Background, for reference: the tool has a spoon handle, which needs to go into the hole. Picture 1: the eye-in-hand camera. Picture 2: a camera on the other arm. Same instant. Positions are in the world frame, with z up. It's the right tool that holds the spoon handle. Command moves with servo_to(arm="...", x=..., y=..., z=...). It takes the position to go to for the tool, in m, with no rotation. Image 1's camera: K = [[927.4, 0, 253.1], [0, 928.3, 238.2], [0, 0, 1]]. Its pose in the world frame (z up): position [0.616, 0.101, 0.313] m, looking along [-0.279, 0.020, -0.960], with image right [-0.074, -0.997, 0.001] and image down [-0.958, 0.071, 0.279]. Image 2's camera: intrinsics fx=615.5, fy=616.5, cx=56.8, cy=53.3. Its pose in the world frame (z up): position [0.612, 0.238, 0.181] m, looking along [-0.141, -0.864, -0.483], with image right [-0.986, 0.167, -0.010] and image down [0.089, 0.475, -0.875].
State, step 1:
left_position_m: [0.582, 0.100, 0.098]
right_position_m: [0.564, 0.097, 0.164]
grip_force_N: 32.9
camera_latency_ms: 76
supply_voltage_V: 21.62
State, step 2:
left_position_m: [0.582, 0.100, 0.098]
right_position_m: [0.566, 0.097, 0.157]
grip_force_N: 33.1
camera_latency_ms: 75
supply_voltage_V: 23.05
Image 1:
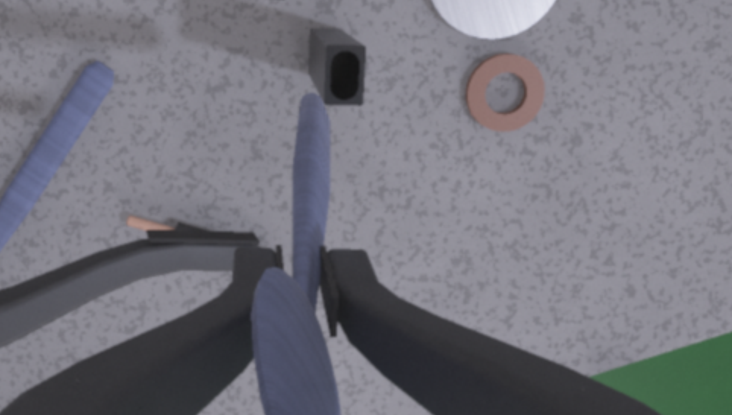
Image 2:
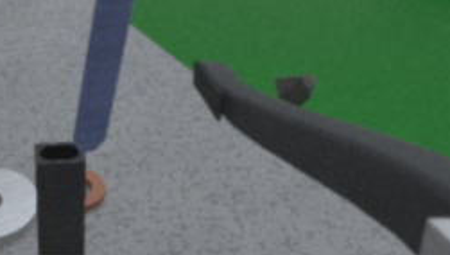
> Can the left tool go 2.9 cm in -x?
servo_to(arm="left", x=0.553, y=0.100, z=0.098)

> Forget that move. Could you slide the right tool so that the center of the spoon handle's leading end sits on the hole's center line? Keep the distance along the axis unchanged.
servo_to(arm="right", x=0.573, y=0.088, z=0.157)

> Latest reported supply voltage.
23.05 V
